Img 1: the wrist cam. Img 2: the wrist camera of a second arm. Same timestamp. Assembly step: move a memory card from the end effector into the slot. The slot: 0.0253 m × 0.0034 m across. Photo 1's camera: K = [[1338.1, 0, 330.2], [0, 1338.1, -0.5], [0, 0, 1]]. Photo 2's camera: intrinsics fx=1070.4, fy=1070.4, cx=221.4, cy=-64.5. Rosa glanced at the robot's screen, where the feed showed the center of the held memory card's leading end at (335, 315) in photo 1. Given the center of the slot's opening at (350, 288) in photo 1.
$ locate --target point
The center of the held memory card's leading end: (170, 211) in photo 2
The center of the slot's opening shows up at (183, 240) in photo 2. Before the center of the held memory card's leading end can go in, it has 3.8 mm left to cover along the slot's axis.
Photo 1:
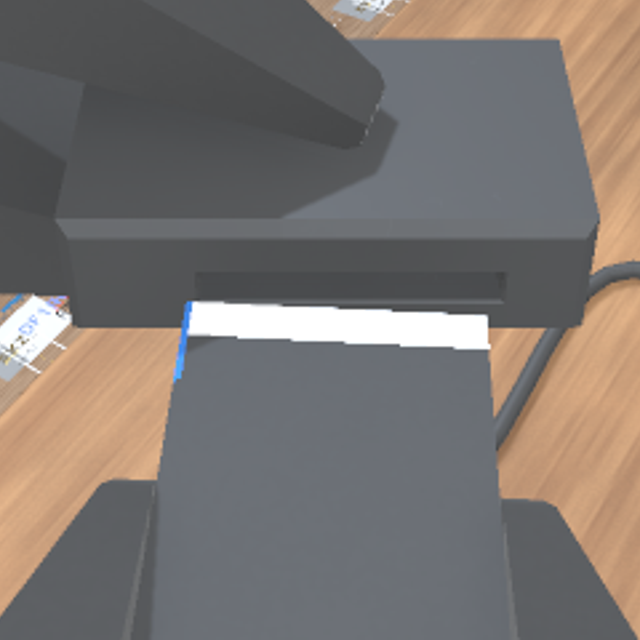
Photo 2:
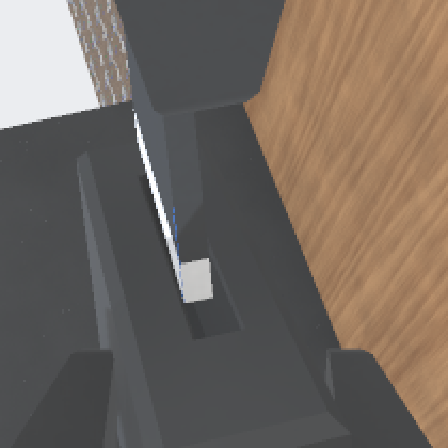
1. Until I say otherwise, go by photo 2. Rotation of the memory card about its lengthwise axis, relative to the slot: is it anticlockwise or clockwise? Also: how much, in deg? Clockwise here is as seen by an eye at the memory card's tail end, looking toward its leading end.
1° clockwise

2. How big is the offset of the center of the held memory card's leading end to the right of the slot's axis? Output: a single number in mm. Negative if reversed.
-1

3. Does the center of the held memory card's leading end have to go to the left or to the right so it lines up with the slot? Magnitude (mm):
1 mm right

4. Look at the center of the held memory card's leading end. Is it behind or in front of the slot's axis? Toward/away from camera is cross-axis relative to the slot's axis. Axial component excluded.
in front

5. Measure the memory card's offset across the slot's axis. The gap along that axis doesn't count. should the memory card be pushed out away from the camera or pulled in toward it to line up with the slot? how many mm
pushed out away from the camera, 1 mm

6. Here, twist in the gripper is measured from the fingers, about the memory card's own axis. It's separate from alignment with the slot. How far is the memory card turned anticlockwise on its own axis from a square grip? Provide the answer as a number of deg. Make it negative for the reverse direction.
0

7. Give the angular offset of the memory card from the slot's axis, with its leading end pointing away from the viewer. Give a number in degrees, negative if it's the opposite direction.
3
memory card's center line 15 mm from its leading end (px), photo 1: (328, 477)
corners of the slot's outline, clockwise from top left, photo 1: (197, 274), (504, 274), (501, 302), (199, 302)
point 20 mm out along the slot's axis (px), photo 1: (355, 503)
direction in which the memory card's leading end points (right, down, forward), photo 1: [0.04, -0.57, 0.82]
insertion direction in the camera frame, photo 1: [0.00, -0.59, 0.81]
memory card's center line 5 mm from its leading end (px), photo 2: (164, 158)
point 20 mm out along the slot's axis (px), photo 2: (162, 19)
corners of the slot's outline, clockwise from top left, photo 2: (139, 173), (174, 167), (241, 327), (195, 337)
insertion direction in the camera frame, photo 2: [0.08, 0.95, 0.29]
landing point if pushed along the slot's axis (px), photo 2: (174, 251)
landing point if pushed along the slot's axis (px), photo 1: (335, 280)

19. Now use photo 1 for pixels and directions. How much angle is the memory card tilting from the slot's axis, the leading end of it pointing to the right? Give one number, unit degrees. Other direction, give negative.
2

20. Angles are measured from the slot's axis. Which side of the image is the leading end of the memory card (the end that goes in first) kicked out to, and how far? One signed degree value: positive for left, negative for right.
-2°
